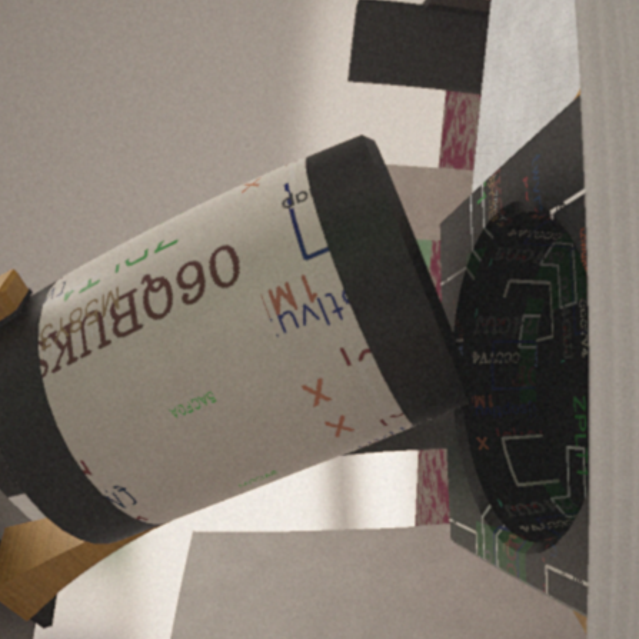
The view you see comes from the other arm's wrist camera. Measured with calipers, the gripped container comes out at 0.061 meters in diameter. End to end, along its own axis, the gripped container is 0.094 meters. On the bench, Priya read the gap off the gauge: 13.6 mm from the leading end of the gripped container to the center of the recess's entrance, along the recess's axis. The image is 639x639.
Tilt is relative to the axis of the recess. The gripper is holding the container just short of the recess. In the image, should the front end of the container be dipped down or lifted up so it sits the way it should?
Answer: down

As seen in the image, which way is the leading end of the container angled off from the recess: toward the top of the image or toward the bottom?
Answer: top

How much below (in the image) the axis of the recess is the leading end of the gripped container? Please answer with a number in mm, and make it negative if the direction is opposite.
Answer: -22.5

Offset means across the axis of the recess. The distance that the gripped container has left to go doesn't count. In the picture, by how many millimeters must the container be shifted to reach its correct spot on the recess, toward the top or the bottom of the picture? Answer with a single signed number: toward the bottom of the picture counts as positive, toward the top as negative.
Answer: +22.5 mm

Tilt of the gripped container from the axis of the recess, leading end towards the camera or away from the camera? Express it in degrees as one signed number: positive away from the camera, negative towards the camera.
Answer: -16.5

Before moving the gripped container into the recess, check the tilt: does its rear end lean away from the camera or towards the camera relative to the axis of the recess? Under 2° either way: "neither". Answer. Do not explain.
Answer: away

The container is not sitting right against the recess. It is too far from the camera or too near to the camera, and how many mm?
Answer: Too far from the camera, by 14.7 mm.
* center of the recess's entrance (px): (507, 377)
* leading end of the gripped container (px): (422, 265)
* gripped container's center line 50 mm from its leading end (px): (213, 354)
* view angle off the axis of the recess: 66.1°
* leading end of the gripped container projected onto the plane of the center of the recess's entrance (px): (482, 268)
